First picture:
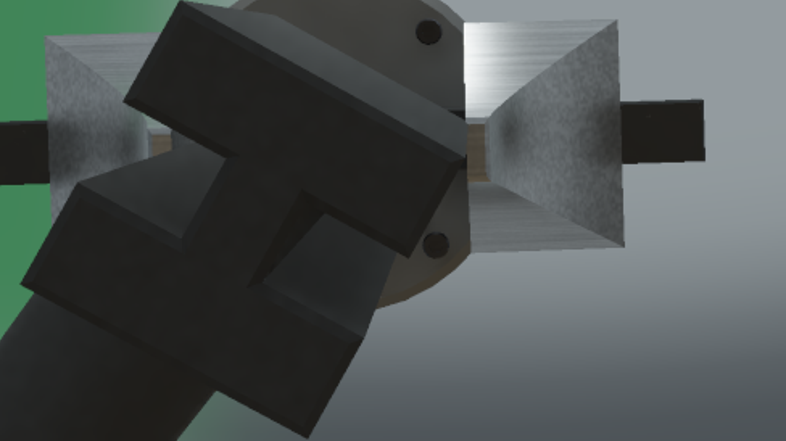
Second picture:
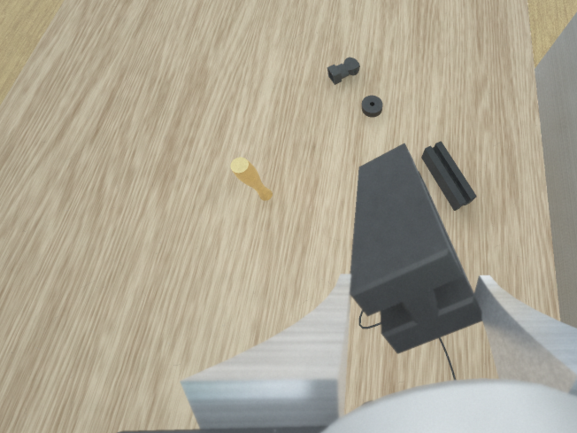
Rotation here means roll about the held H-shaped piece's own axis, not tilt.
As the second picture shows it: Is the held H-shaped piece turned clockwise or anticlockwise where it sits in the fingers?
Anticlockwise

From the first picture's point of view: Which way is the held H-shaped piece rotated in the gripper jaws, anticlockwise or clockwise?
Clockwise
